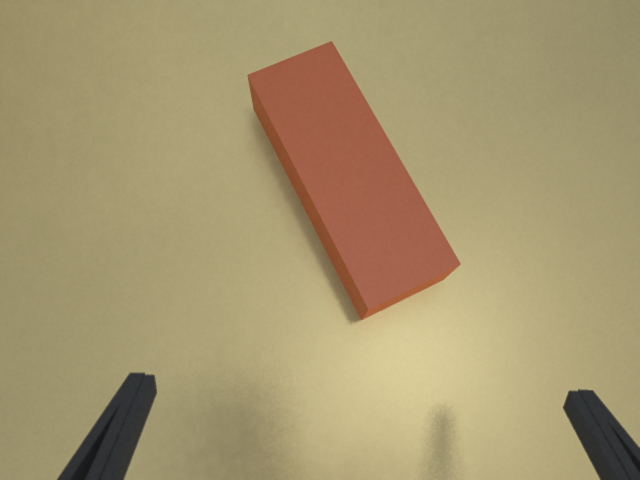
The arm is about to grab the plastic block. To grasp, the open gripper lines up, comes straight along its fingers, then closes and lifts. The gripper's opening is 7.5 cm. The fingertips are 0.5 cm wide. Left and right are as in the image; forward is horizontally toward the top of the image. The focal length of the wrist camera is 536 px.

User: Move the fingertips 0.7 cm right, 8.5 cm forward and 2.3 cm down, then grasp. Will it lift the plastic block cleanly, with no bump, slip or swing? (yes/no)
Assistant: no
